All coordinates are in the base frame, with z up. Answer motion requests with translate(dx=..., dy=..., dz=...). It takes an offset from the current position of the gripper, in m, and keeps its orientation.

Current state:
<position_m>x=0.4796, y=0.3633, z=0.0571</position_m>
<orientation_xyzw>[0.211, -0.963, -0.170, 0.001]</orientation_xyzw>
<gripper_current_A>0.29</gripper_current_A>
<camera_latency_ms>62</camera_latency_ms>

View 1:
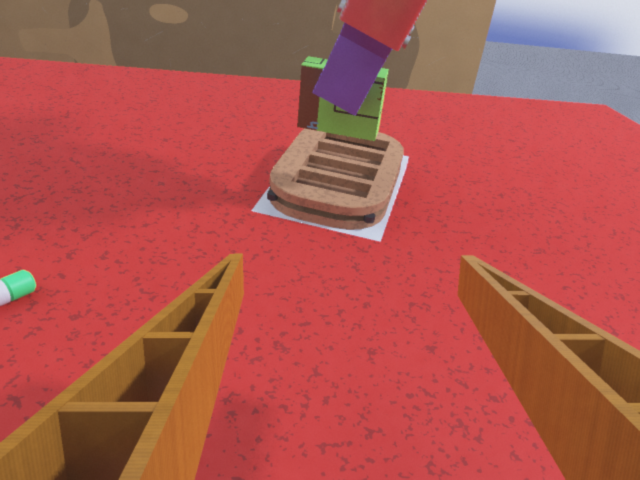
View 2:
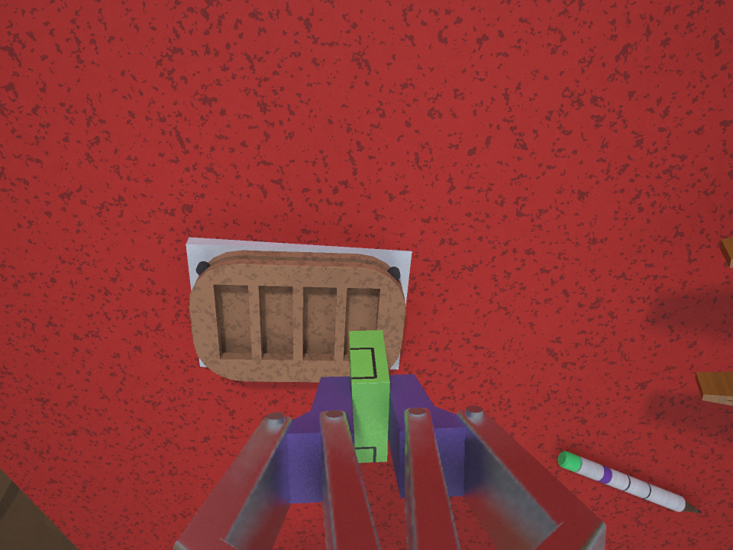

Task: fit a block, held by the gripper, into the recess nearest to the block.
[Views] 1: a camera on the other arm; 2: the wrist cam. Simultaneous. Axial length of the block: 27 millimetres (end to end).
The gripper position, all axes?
x=0.4796, y=0.3633, z=0.0571

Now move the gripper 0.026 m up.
translate(dx=0.0000, dy=0.0000, dz=0.0260)
